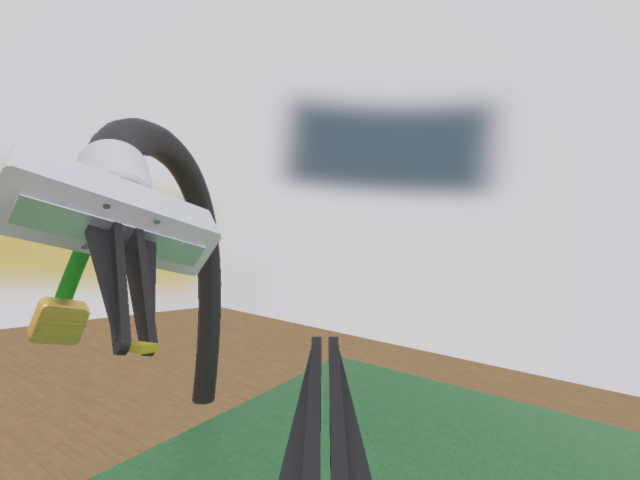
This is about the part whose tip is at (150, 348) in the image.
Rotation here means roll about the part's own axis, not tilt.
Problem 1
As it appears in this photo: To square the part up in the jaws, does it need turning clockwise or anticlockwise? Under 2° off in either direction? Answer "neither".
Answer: Clockwise

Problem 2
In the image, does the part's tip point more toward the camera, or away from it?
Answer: Toward

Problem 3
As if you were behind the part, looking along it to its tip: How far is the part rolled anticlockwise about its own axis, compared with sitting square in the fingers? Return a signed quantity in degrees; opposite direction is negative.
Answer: -11

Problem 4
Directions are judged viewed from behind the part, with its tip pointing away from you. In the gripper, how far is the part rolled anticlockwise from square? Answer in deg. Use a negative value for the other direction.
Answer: -11

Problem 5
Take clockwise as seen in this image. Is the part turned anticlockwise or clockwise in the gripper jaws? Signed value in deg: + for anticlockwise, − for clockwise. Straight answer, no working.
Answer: +11
